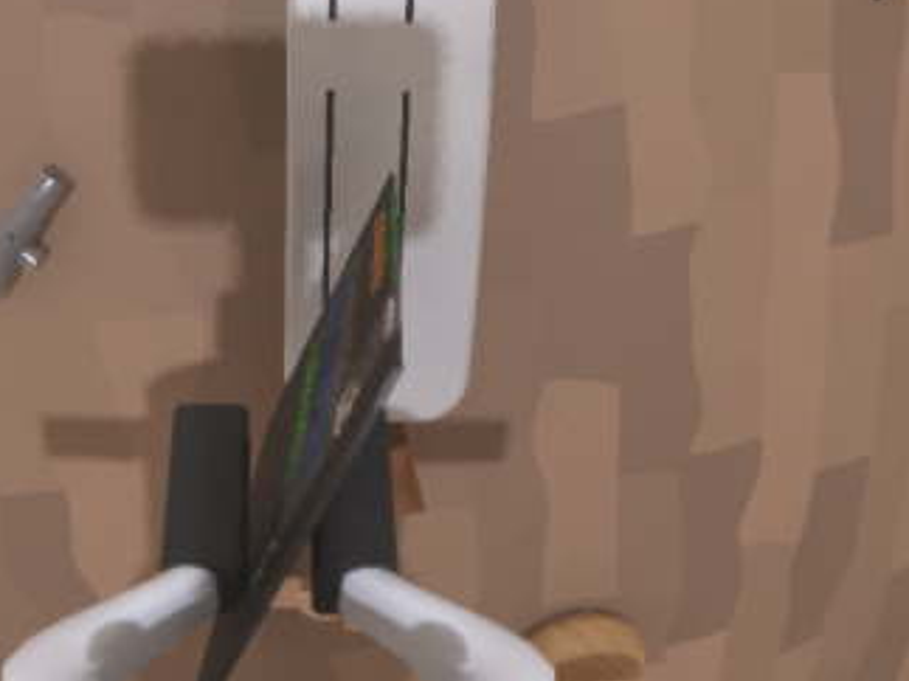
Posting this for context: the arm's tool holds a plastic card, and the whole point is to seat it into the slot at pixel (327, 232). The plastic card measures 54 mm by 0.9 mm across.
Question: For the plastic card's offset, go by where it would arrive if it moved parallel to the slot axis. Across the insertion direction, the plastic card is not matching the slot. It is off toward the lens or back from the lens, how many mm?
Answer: Back from the lens, 11.0 mm.
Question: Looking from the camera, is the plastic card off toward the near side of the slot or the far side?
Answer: Far side
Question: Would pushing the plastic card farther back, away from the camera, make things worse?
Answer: Yes
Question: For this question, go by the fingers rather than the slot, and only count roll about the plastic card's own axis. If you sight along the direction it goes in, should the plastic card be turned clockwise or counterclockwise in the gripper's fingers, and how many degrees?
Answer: Counterclockwise, 23 degrees
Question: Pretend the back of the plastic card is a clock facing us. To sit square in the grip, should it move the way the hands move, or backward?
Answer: It should move backward, 23°.
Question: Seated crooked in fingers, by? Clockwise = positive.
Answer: +23°
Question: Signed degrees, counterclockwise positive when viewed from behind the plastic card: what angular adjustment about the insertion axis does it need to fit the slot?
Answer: +23
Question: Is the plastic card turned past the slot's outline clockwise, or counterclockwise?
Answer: clockwise
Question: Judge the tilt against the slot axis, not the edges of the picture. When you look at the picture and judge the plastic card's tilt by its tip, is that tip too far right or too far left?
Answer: The tip is too far right.
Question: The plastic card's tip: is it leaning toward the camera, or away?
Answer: away
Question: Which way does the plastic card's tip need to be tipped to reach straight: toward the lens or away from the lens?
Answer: Toward the lens, by 2°.
